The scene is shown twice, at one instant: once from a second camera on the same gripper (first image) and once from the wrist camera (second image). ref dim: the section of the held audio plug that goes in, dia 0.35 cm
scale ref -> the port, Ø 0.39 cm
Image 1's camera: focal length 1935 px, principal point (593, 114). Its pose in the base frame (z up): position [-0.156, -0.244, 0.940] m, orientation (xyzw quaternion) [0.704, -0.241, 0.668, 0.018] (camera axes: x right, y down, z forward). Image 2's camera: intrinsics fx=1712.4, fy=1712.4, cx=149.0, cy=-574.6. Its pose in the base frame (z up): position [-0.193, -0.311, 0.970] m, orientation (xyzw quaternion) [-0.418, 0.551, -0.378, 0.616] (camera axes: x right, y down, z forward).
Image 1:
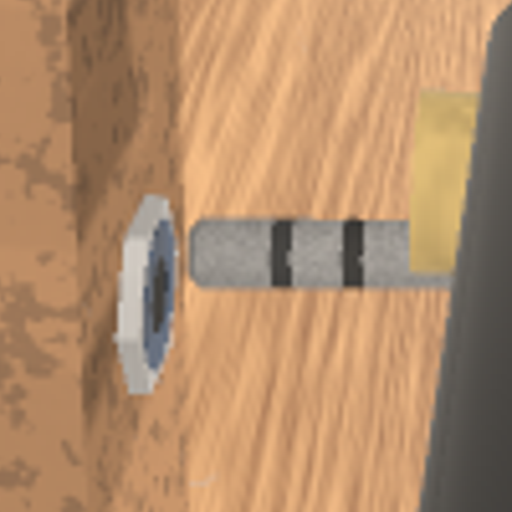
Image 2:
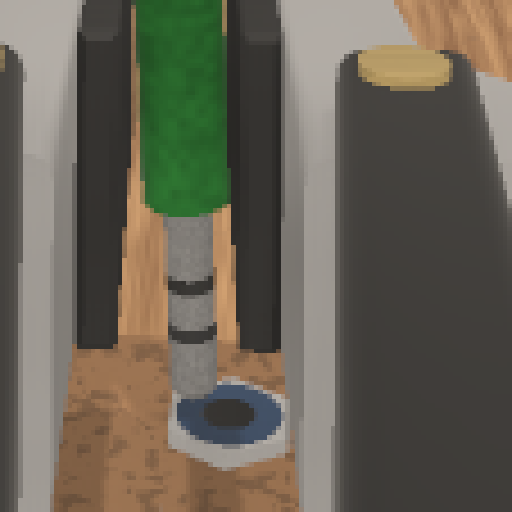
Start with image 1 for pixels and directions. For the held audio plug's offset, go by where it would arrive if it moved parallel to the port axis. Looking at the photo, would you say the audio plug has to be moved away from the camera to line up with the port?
Yes
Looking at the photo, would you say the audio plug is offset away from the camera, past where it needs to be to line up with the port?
No
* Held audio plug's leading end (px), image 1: (190, 252)
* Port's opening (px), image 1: (159, 294)
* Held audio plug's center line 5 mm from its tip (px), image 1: (291, 253)
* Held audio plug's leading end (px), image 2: (194, 390)
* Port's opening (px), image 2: (229, 414)
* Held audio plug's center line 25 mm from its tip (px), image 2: (181, 45)
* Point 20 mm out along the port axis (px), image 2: (231, 137)
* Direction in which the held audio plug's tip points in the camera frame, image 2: [0.04, 1.00, -0.01]
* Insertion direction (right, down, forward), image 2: [-0.01, 1.00, 0.00]
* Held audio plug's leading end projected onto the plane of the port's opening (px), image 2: (194, 413)
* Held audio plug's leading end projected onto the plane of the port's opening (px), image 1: (157, 251)
